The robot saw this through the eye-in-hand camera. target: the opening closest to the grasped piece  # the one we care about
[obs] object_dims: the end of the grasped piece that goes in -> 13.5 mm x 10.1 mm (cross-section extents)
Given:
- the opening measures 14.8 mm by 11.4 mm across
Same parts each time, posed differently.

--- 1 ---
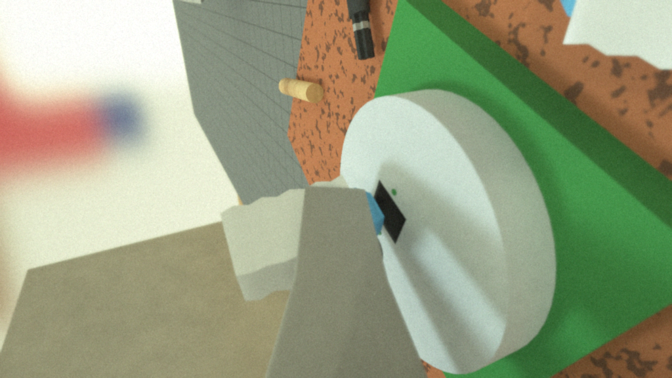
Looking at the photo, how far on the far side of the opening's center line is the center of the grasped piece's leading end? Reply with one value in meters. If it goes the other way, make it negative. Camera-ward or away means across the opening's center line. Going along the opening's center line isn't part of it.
-0.001

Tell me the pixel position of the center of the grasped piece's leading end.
[376, 211]

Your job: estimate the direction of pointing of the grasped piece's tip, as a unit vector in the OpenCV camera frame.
[0.93, -0.27, 0.24]

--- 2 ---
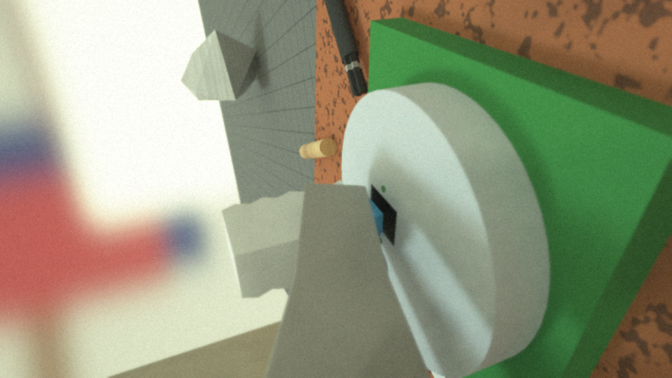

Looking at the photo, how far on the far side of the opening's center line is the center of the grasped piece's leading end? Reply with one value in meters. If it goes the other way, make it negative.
0.000

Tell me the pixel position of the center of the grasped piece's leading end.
[375, 215]

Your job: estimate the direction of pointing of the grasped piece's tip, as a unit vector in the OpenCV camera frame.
[0.93, -0.21, 0.30]

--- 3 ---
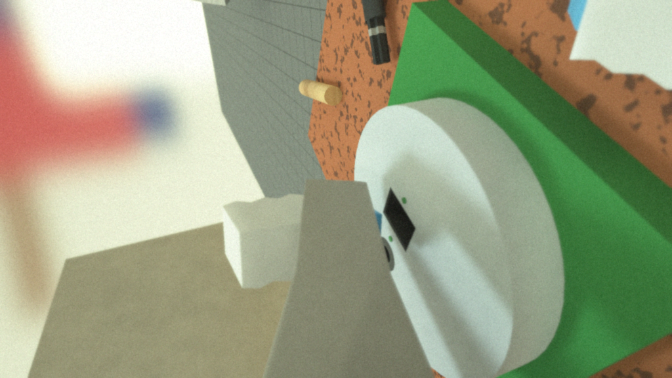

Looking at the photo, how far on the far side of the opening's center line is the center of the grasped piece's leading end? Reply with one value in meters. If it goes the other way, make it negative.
0.002

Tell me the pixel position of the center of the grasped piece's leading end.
[373, 219]

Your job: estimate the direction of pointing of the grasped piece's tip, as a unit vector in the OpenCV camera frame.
[0.90, -0.11, 0.42]

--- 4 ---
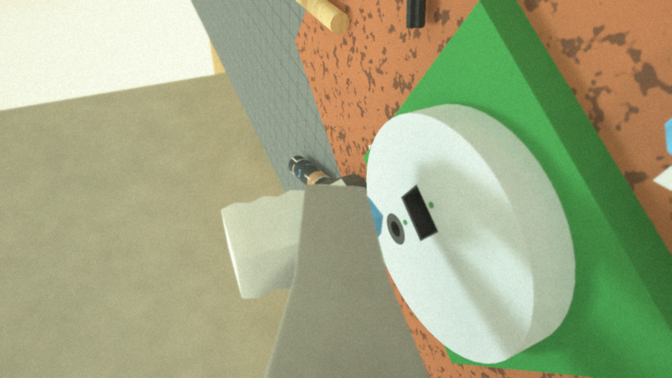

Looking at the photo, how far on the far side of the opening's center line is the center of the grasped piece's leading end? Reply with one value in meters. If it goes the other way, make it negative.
-0.004

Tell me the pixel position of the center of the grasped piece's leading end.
[375, 215]

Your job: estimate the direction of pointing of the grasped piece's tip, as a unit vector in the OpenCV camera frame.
[0.93, -0.21, 0.31]

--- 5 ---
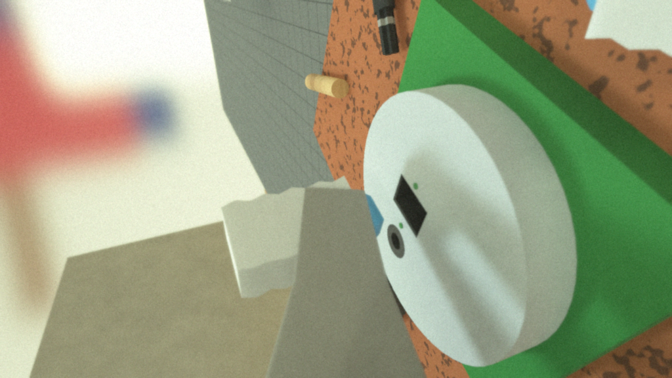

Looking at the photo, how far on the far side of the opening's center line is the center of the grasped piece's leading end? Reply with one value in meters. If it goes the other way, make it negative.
0.000

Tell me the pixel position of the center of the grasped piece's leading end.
[375, 214]

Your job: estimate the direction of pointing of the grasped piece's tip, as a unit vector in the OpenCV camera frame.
[0.93, -0.21, 0.31]
